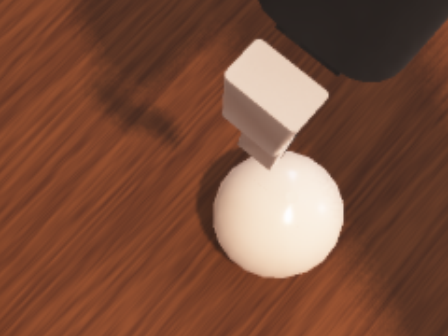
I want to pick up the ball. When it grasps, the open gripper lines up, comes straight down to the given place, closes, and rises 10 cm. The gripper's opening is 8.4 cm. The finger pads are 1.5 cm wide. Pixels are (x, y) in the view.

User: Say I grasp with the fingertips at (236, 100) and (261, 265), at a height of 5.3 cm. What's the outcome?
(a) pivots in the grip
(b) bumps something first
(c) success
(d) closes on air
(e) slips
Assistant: e
